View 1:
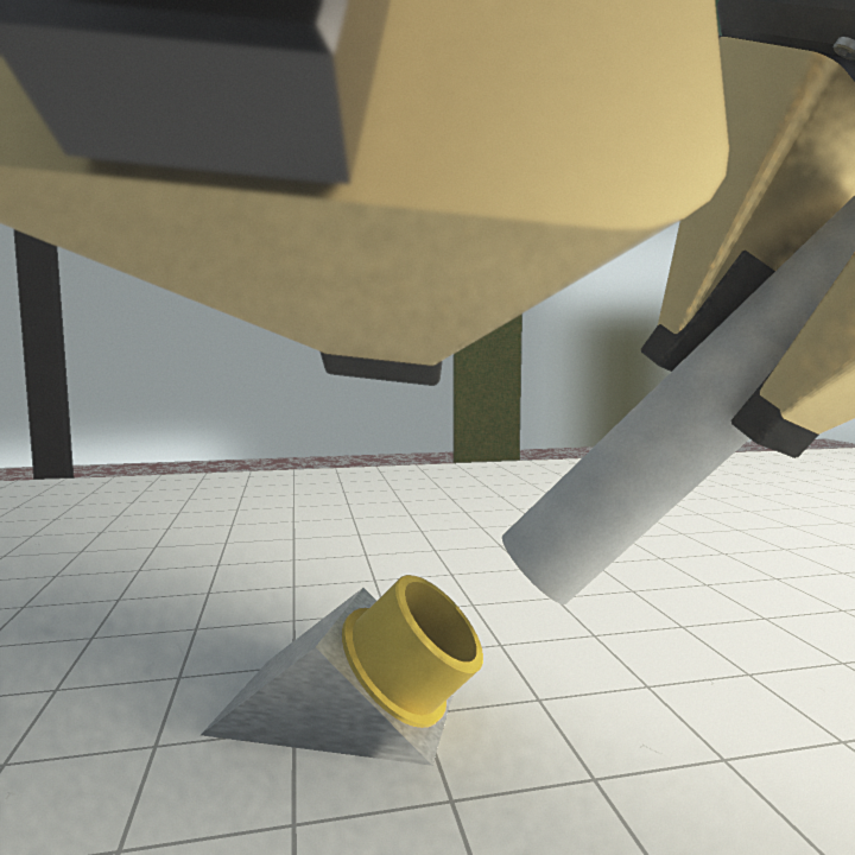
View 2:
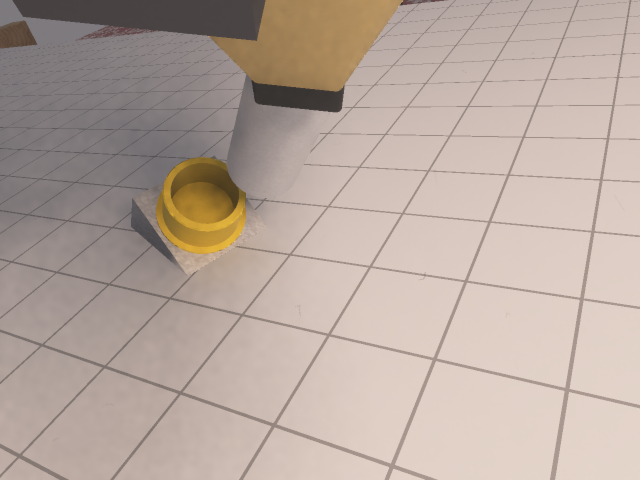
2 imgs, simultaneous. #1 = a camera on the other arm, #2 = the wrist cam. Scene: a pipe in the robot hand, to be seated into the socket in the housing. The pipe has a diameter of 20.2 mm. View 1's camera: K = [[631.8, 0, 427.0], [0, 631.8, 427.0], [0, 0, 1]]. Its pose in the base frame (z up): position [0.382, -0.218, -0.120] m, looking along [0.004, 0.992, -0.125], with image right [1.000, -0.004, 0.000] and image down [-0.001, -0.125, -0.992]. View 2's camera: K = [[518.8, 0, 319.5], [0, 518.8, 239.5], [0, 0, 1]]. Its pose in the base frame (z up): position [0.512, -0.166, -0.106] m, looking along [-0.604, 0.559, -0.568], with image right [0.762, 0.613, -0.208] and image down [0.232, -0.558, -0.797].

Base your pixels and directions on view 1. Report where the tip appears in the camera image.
(534, 567)

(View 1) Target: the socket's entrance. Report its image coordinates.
(441, 620)

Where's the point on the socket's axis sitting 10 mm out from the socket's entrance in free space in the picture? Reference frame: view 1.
(473, 589)

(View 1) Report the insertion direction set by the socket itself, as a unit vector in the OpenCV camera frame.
[-0.67, 0.71, 0.22]

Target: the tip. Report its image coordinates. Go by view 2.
(262, 165)

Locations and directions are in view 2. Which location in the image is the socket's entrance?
(205, 192)

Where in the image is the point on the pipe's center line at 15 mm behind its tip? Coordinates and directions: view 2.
(273, 137)

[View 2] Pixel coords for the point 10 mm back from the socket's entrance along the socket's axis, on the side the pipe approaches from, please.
(208, 177)

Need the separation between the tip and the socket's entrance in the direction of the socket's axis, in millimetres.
19.3

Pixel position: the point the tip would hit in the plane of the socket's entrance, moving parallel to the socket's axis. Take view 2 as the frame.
(252, 195)

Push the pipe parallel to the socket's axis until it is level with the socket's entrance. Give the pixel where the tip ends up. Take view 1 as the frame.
(475, 623)

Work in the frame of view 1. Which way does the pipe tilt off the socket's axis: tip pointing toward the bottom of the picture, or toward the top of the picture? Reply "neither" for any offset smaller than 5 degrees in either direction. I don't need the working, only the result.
neither

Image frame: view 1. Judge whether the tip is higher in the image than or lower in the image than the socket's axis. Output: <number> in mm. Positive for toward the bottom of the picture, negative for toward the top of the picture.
5.5

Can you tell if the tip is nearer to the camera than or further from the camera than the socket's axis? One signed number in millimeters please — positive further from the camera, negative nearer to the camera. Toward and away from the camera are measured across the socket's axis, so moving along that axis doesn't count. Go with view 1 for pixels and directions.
13.3

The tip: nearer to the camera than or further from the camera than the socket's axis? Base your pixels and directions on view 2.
Further

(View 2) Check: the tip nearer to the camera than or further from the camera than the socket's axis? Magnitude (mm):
3.6 mm further
